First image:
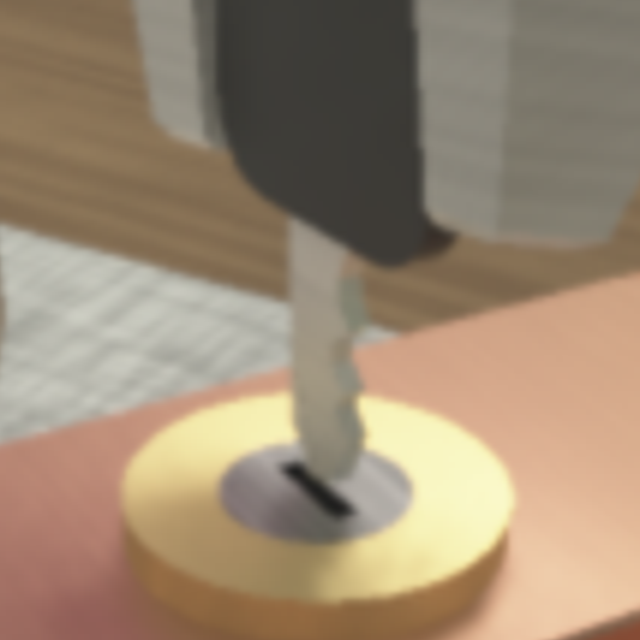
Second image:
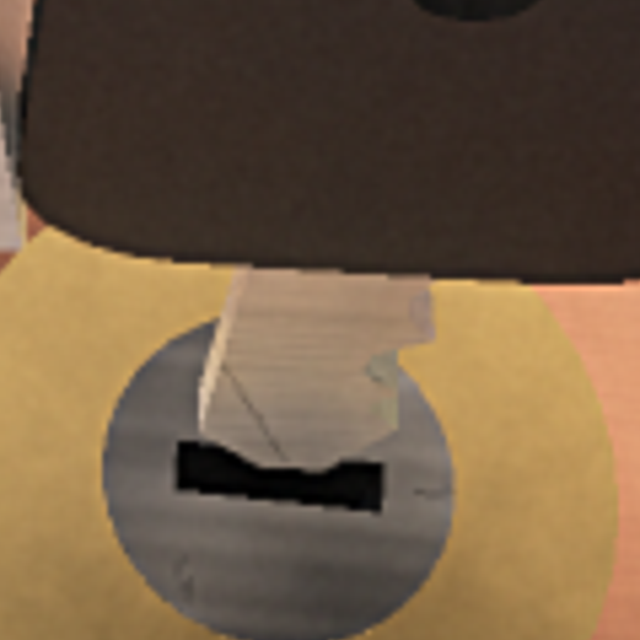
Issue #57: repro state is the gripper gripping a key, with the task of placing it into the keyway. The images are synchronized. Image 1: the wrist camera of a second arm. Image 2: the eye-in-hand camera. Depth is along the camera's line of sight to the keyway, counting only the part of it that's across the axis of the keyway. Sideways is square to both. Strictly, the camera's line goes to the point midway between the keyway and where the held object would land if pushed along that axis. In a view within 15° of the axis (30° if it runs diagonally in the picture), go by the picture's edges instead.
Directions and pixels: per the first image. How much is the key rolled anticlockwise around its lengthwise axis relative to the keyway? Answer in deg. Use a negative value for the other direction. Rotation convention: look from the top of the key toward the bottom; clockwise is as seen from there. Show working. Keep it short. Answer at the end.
Across its bottom, its midline runs from (319, 478) to (341, 471)
Matched to the keyway, that would run from (319, 478) to (341, 472)
So it's rolled about 2° anticlockwise
=> 2
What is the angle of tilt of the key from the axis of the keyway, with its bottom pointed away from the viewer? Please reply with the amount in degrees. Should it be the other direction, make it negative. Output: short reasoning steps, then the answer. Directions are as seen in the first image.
If it were straight, the key would be seen about 58° from end-on
It's seen about 61° from end-on
Its top leans 61 - 58 = 3° away from the viewer, so its bottom points toward the viewer
=> -3
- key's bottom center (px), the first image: (330, 475)
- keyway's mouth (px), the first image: (317, 489)
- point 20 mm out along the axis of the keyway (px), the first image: (322, 233)
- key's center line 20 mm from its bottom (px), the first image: (333, 211)
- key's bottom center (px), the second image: (292, 446)
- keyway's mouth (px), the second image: (279, 477)
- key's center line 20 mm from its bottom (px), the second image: (374, 223)
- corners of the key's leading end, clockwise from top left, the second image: (261, 423), (322, 426), (323, 470), (261, 467)
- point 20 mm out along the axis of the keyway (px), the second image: (385, 271)
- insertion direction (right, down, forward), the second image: [-0.19, 0.37, 0.91]
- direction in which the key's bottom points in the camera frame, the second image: [-0.14, 0.39, 0.91]
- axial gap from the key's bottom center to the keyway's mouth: 1.1 mm
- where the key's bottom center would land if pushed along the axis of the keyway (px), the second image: (287, 456)
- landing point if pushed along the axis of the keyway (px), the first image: (330, 488)
